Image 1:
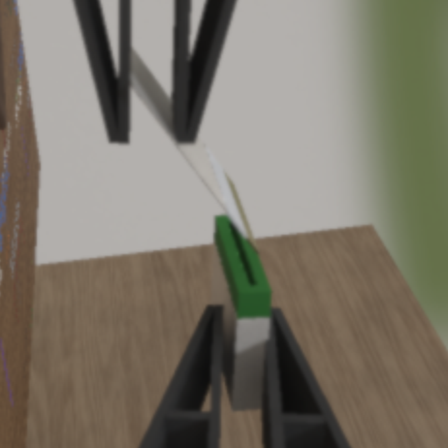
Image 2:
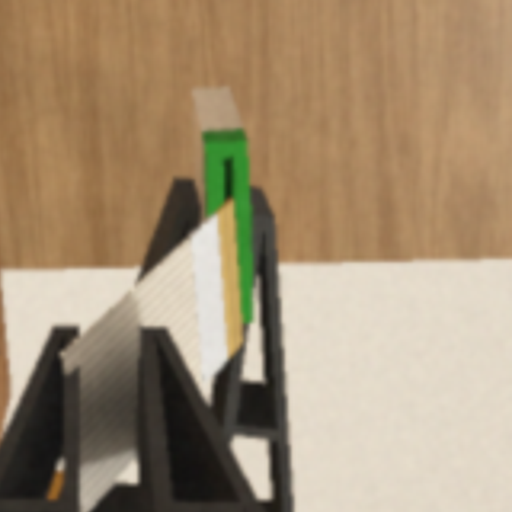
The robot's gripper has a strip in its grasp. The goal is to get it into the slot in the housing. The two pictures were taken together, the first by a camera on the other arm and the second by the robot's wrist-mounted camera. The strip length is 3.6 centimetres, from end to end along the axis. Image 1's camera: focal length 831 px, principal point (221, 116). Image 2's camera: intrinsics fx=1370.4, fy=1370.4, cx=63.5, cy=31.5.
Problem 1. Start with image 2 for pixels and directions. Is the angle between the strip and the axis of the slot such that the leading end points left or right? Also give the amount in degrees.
34 degrees right

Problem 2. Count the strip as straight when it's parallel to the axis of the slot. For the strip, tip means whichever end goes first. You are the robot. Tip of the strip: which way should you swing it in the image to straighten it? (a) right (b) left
b

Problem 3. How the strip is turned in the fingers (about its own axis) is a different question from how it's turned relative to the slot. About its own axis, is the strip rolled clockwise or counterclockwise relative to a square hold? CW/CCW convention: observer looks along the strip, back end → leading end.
Counterclockwise

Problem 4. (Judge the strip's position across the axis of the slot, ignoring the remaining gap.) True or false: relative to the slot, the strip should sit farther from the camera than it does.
False

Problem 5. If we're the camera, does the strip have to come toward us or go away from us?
toward us

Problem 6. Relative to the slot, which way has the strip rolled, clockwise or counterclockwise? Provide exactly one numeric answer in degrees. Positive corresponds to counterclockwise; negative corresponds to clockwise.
0
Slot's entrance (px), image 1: (241, 250)
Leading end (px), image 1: (245, 217)
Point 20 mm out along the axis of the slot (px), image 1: (247, 143)
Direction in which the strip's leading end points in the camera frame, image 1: [0.49, 0.70, 0.51]
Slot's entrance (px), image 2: (230, 234)
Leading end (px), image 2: (236, 272)
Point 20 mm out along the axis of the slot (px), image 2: (248, 304)
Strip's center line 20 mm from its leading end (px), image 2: (151, 357)
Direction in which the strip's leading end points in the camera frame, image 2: [0.56, -0.33, 0.76]
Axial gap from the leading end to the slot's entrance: 7.4 mm
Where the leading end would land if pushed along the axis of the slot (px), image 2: (230, 247)
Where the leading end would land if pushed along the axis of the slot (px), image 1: (242, 255)

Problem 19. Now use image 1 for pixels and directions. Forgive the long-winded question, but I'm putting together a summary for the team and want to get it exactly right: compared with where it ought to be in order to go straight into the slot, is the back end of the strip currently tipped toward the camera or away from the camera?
Toward

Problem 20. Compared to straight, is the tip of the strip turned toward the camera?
No
